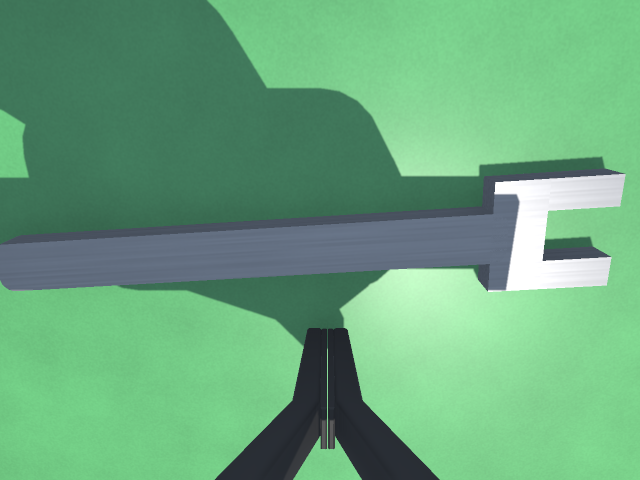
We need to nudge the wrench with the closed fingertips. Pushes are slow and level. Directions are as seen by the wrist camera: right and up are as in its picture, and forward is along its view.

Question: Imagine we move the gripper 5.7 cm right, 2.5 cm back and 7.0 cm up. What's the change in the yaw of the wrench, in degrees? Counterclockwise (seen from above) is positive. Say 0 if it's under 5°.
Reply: 31

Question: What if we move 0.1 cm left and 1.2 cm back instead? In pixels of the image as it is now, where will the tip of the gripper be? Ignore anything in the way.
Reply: [325, 357]

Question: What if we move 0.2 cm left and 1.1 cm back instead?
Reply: [322, 355]

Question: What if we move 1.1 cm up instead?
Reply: [327, 305]

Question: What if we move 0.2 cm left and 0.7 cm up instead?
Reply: [321, 321]
